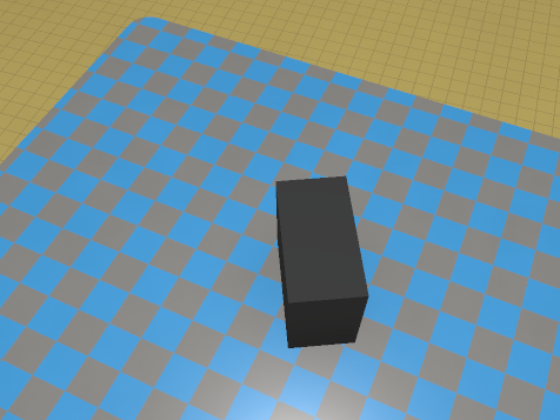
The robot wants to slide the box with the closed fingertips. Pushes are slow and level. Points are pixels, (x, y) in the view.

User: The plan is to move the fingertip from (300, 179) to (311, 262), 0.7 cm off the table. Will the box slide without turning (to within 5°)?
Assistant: Yes.

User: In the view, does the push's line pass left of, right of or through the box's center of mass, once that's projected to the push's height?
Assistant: Through it

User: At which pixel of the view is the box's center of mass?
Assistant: (316, 264)

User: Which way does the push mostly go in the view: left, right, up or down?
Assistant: down
